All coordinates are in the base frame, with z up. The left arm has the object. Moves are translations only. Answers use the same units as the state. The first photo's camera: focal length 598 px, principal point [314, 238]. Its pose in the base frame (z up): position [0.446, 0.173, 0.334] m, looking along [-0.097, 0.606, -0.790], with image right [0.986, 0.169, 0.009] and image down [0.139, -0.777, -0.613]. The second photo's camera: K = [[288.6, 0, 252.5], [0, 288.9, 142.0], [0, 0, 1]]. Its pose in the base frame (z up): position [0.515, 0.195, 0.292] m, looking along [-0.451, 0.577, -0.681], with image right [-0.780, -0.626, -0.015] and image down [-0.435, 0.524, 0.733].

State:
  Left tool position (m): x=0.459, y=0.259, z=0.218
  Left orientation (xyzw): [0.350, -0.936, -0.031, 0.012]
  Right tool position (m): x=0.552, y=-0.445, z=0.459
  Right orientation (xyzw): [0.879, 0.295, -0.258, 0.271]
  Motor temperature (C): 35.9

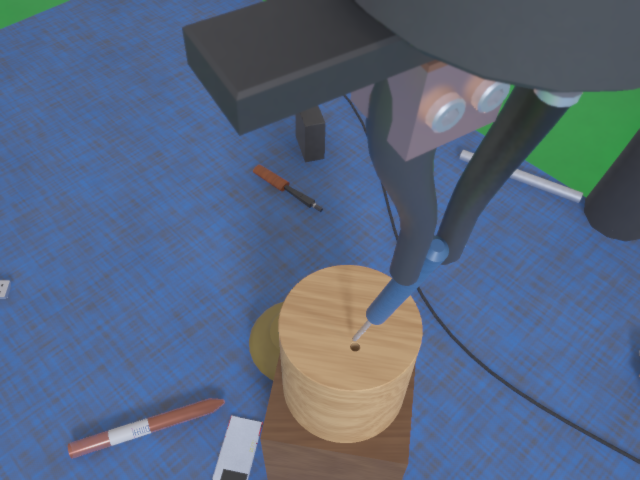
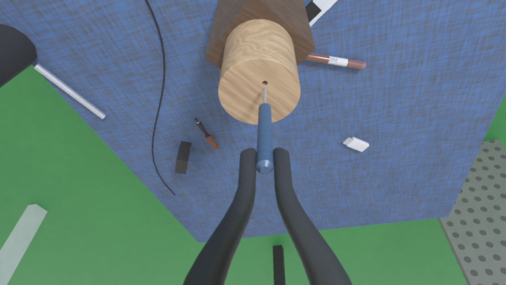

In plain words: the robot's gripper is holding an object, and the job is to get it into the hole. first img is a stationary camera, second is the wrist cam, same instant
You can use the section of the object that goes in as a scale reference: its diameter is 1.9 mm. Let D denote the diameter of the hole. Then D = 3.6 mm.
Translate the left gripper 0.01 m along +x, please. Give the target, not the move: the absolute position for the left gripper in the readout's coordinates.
x=0.469, y=0.259, z=0.218
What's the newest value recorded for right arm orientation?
[0.879, 0.295, -0.258, 0.271]
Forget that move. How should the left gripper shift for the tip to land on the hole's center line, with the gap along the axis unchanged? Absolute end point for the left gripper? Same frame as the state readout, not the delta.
x=0.460, y=0.258, z=0.218
